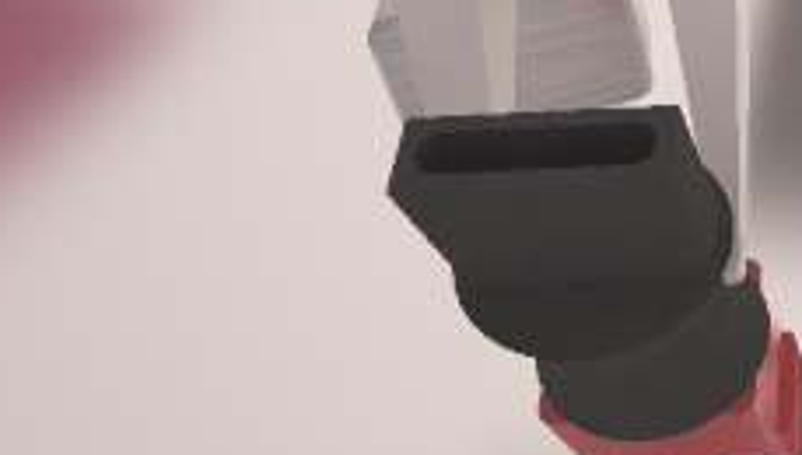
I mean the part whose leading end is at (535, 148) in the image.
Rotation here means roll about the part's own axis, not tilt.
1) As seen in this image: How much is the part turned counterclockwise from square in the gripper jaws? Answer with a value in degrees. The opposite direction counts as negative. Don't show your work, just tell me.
-14
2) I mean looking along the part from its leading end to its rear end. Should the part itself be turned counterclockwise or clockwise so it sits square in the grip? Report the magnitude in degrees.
Counterclockwise, 14°
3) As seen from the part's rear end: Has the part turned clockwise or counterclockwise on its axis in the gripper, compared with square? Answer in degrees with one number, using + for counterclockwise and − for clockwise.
14
